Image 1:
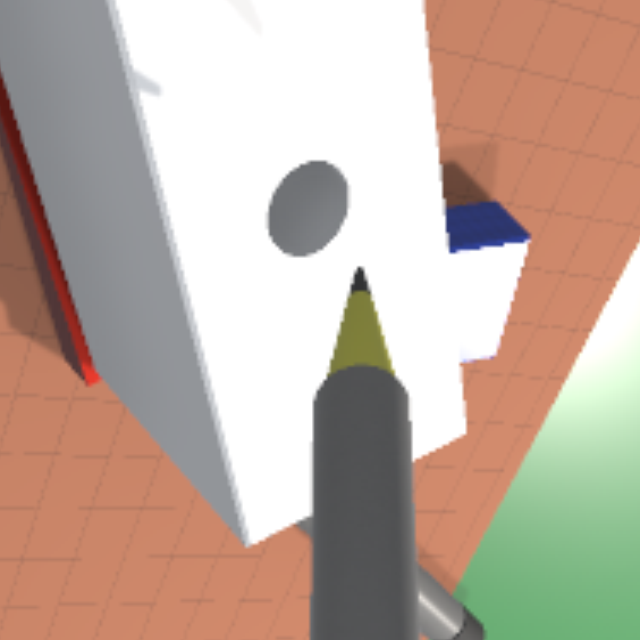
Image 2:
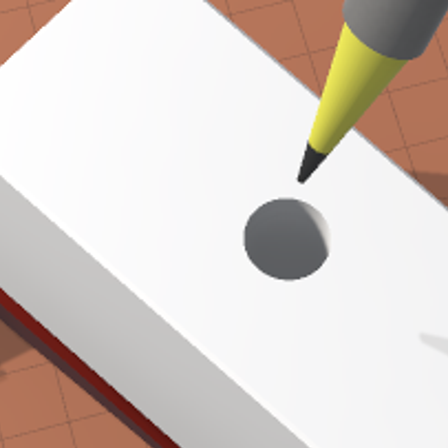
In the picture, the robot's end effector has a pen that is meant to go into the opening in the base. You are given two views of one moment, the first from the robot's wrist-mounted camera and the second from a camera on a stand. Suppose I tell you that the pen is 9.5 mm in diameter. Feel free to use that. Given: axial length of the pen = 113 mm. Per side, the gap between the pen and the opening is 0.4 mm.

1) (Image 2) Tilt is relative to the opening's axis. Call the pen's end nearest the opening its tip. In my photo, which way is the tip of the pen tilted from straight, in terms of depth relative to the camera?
Toward the camera

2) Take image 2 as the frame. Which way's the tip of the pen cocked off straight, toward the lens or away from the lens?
Toward

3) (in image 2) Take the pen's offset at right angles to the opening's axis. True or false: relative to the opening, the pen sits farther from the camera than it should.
True

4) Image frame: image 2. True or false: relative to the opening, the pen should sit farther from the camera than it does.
False

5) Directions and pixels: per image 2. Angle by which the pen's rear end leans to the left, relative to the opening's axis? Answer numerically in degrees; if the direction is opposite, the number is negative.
-19

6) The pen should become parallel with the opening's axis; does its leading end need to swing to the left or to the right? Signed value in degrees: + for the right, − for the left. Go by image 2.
+19
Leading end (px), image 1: (359, 271)
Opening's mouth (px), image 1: (308, 209)
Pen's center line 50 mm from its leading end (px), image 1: (364, 604)
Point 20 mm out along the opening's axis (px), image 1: (403, 295)
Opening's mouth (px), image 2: (287, 239)
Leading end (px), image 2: (300, 180)
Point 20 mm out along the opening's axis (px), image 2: (291, 162)
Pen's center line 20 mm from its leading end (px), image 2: (374, 45)
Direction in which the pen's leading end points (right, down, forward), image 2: [-0.44, 0.53, 0.72]
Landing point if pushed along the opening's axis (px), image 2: (297, 231)
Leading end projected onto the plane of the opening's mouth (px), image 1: (296, 213)

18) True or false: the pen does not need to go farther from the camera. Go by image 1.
False

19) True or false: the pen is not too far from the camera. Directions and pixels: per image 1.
True
